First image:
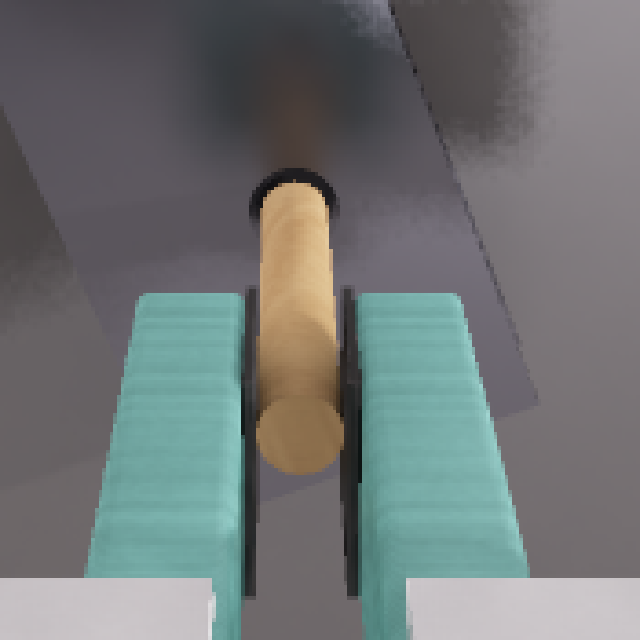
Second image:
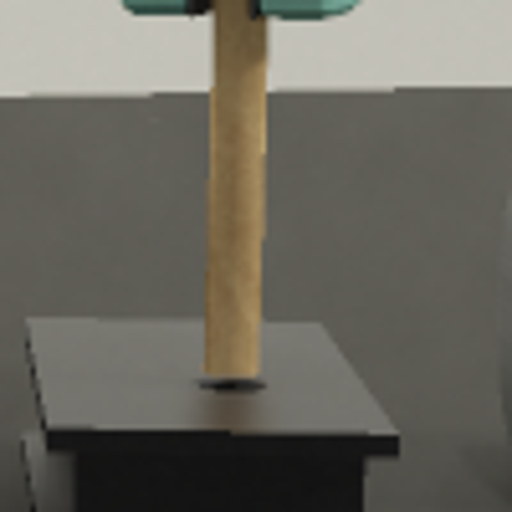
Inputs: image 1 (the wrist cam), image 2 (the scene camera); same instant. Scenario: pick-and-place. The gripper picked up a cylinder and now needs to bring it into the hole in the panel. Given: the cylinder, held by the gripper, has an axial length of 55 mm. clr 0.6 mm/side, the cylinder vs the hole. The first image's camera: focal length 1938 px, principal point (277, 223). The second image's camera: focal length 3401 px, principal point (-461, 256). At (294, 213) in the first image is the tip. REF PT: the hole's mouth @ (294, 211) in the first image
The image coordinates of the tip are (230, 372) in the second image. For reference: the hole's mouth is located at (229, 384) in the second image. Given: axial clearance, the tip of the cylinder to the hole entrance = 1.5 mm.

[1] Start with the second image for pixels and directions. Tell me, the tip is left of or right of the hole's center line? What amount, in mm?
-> right, 0.1 mm
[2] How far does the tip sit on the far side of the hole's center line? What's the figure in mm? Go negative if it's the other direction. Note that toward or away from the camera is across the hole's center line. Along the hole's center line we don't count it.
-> +0.3
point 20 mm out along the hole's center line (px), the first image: (295, 277)
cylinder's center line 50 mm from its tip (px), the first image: (299, 410)
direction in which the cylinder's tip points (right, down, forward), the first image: [0.00, -0.32, 0.95]
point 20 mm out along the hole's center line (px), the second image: (234, 226)
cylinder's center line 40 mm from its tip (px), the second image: (239, 53)
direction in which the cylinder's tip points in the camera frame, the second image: [0.00, 0.99, 0.15]
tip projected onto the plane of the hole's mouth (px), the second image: (230, 384)
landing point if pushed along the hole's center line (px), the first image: (294, 208)
